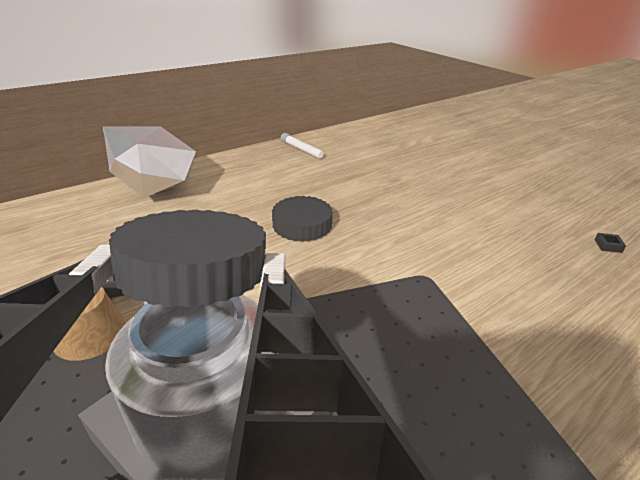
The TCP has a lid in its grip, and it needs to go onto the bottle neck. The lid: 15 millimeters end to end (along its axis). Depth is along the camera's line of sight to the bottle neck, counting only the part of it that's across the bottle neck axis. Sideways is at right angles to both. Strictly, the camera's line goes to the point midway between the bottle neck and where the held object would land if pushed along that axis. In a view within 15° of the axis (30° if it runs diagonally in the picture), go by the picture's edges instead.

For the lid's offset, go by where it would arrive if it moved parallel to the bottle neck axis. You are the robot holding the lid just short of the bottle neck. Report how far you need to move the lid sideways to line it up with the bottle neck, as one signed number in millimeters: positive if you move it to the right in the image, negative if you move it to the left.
-5.3 mm
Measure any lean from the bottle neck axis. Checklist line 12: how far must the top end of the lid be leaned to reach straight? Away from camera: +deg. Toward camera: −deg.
-10.6°
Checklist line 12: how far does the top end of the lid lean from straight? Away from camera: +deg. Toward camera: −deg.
10.6°
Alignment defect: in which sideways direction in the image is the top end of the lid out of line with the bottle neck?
Right
